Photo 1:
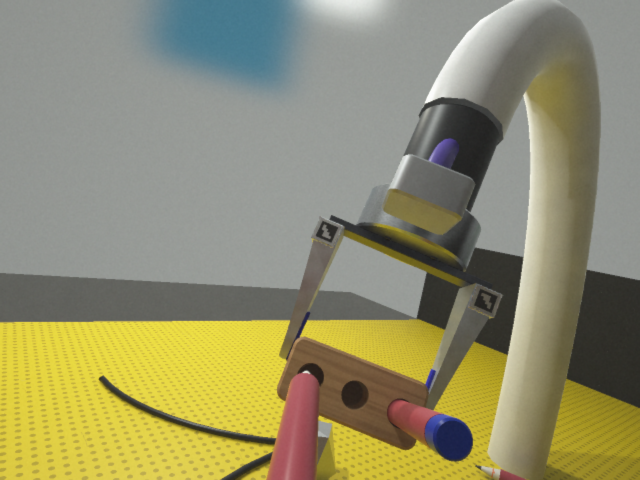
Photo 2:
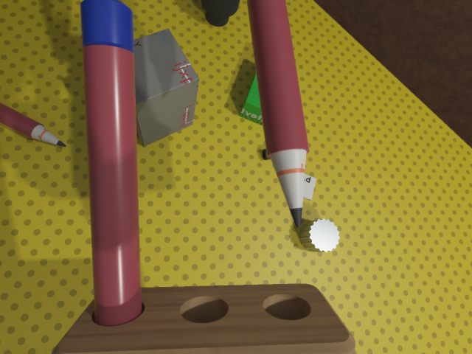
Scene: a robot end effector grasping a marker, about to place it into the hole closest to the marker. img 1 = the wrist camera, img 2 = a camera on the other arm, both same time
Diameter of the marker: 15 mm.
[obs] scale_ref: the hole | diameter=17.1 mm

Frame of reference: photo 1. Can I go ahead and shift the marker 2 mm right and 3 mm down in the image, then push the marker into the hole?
Not yet. Tilt the marker's rear end 18 degrees up in the image, pivoting on its leading end. Then make that move, and guide it straight in.
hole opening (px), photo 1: [310, 377]
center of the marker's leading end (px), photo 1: [306, 371]
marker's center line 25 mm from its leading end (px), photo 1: [304, 387]
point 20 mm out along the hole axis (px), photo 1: [309, 377]
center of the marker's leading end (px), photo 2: [298, 227]
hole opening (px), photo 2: [286, 306]
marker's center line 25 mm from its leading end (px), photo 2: [288, 156]
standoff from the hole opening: 30 mm
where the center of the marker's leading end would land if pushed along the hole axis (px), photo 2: [295, 309]
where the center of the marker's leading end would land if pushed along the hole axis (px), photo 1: [308, 371]
